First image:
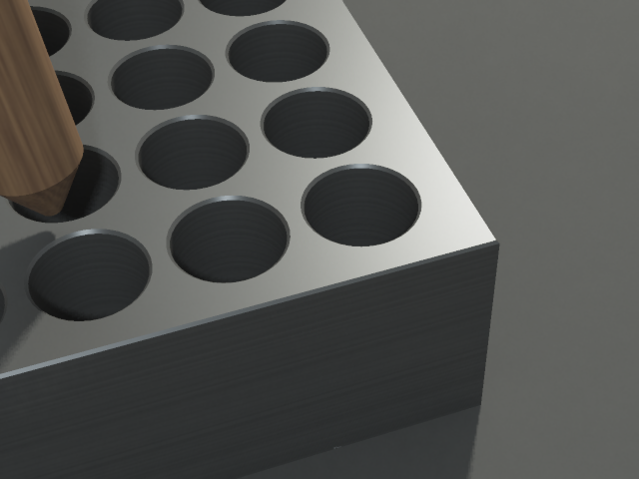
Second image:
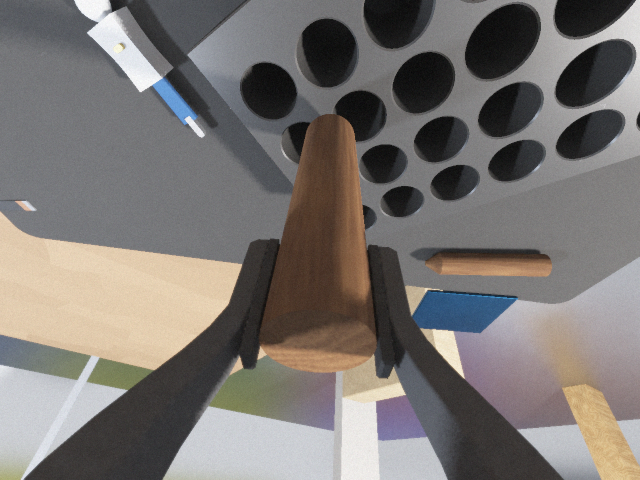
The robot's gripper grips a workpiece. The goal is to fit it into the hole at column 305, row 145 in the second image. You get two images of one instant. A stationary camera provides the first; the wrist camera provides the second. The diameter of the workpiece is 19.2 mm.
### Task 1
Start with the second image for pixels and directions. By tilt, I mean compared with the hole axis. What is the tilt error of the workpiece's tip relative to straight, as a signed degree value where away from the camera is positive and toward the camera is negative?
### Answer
+9°
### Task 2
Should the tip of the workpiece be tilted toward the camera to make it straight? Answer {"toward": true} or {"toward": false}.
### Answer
{"toward": true}
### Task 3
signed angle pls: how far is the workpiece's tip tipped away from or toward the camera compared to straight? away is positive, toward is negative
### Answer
+9°
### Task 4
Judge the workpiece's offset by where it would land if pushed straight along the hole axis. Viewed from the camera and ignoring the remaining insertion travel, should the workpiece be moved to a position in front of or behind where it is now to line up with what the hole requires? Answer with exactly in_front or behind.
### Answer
behind
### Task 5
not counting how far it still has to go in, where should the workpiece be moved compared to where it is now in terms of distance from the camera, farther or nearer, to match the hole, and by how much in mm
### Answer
farther, 12 mm
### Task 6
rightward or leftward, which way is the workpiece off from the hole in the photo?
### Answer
rightward
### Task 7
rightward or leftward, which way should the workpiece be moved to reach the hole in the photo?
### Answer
leftward
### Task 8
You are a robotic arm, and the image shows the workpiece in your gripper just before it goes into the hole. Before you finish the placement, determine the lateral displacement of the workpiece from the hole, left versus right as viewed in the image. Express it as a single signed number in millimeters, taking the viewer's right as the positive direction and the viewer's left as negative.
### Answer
+10 mm
